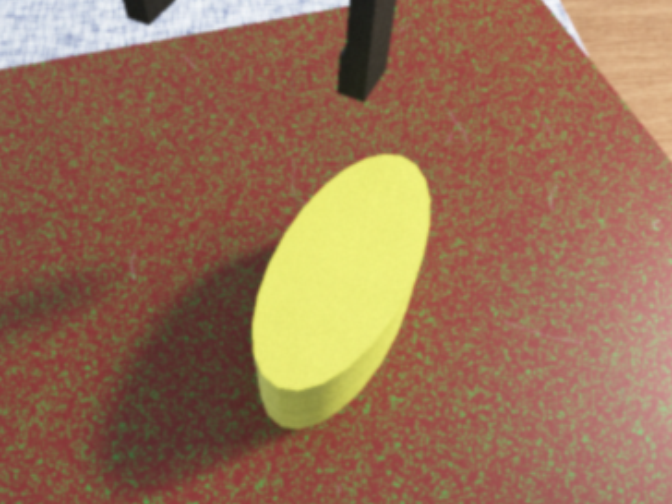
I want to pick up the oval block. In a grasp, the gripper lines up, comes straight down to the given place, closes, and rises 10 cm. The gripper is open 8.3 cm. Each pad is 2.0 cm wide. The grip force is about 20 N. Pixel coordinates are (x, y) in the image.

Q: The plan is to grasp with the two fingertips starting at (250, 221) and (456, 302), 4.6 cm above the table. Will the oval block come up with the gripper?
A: No
